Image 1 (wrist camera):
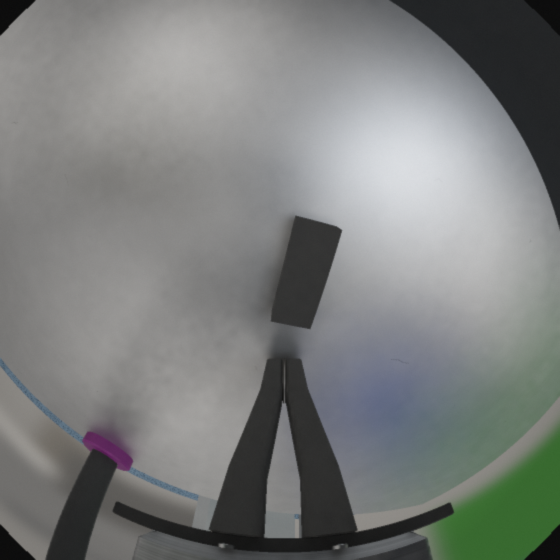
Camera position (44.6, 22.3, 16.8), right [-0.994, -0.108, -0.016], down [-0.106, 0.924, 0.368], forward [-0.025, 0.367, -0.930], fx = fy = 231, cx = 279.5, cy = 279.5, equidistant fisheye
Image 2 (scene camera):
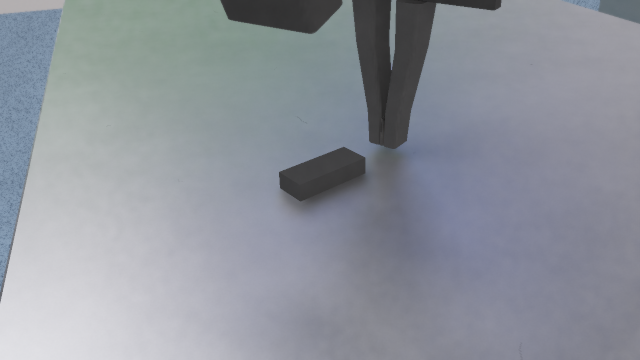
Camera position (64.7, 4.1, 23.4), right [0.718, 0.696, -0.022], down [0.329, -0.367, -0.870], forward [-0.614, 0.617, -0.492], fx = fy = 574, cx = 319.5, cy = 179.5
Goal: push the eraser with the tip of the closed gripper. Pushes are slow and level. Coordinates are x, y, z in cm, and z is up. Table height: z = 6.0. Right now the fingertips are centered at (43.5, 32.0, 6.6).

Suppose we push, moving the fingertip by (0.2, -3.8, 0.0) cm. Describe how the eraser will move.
It slides along with almost no turn.
